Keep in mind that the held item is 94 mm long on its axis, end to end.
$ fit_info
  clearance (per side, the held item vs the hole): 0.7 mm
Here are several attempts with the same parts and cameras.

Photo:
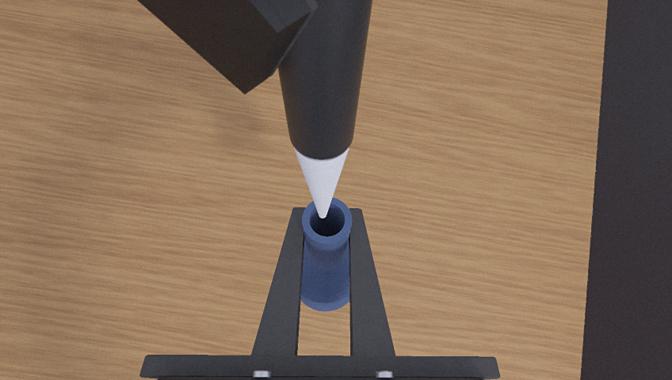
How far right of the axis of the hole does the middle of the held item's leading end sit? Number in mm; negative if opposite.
-2

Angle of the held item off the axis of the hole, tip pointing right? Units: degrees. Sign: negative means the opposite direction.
0

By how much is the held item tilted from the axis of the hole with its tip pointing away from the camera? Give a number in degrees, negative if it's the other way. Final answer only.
0

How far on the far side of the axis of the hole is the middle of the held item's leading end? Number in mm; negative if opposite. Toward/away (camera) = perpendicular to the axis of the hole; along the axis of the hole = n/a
-4
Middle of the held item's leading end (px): (322, 214)
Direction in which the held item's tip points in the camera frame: [-0.04, 0.44, 0.90]

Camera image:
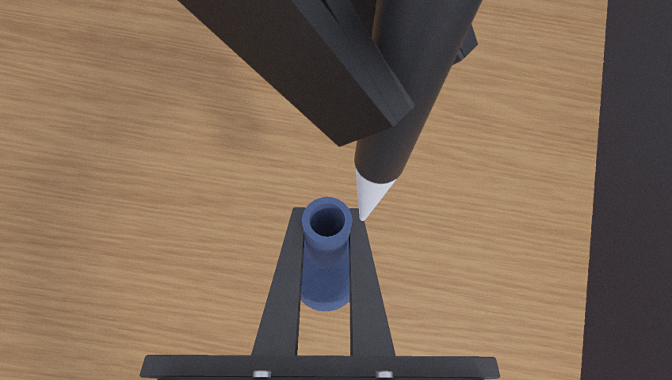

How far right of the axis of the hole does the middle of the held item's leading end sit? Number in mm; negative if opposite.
13

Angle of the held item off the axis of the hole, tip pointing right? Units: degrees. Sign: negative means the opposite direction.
1

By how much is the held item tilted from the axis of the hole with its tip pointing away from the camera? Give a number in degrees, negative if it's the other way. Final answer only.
2

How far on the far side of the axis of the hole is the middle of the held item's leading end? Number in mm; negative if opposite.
3
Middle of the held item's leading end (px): (362, 217)
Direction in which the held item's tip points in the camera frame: [-0.02, 0.40, 0.92]

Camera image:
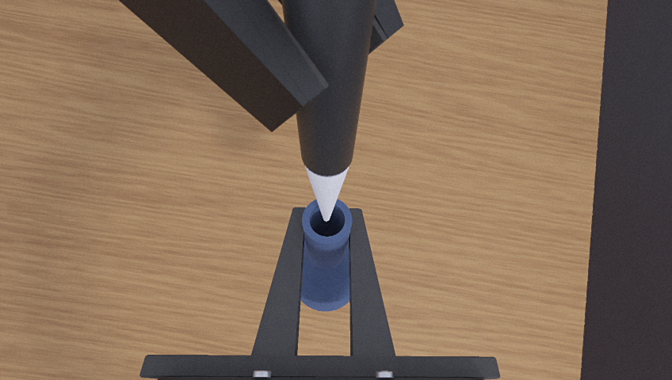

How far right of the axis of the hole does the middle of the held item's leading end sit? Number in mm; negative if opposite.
0

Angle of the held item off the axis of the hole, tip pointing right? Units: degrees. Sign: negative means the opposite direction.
0

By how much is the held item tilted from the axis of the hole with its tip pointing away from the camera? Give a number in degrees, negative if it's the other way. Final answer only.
0

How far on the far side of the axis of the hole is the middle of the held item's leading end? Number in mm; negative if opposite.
0
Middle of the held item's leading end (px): (326, 218)
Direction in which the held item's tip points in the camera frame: [-0.04, 0.44, 0.90]

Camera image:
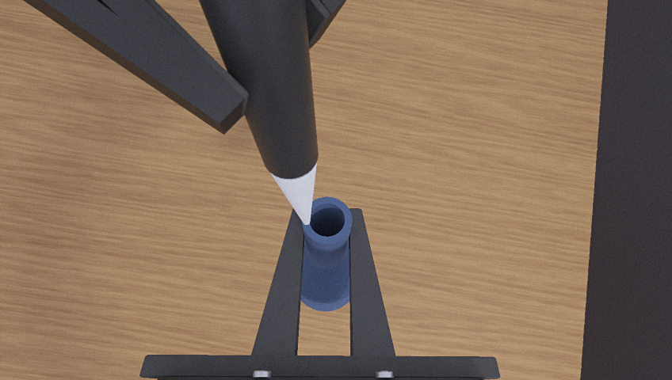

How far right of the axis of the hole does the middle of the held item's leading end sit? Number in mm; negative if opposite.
-7

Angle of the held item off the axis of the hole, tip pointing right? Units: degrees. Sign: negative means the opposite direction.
2

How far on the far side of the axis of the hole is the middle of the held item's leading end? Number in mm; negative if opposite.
-2
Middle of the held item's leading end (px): (306, 221)
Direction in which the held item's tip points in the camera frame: [-0.01, 0.44, 0.90]

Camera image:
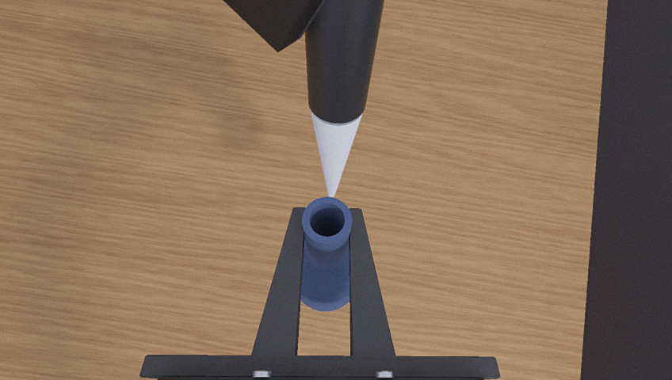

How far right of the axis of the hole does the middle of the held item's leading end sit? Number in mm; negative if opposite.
1

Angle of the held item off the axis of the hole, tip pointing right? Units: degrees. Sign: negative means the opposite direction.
0

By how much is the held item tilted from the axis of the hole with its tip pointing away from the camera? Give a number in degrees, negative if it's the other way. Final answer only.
-2

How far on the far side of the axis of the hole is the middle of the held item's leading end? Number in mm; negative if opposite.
4
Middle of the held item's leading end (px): (331, 194)
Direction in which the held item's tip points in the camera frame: [-0.05, 0.47, 0.88]

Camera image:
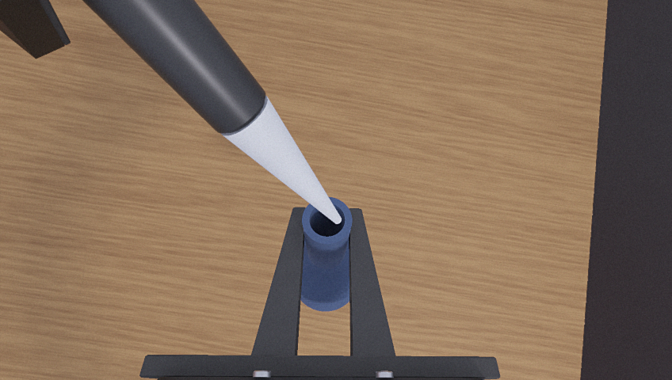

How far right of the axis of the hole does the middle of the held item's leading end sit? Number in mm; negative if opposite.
3

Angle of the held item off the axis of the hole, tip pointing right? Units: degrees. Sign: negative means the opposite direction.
30

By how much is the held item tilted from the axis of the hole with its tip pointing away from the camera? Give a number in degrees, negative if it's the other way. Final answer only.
-13

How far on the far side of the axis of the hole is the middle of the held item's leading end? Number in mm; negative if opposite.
-8
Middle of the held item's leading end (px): (337, 220)
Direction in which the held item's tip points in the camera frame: [0.45, 0.57, 0.68]

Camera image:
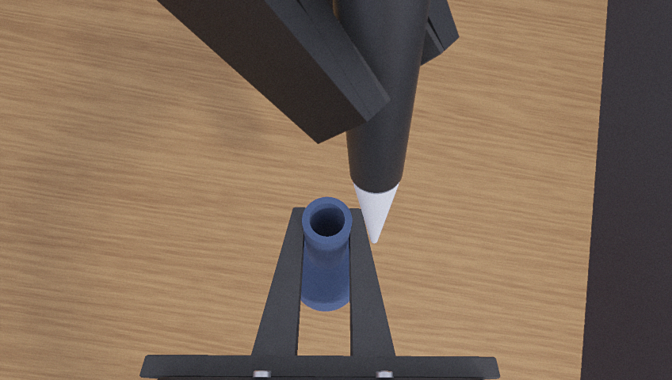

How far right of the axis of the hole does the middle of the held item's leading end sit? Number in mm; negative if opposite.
18

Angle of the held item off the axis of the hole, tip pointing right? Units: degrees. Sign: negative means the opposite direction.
8

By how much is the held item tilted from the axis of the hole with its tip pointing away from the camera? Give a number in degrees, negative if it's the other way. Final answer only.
-3

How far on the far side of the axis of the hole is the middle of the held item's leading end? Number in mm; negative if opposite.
-4
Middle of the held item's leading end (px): (374, 240)
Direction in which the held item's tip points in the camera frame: [0.09, 0.51, 0.85]

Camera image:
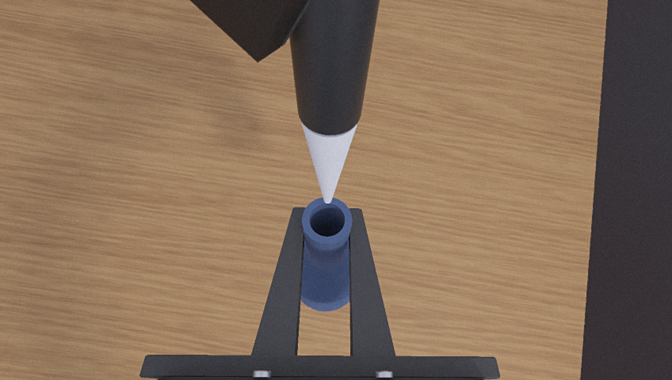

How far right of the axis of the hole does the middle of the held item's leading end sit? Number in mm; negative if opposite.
0

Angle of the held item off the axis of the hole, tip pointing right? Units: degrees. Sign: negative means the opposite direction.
0

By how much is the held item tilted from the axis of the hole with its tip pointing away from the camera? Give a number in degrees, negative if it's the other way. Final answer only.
0

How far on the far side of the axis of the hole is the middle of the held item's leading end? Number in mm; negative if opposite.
0
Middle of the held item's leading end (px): (327, 200)
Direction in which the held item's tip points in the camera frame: [-0.04, 0.44, 0.90]
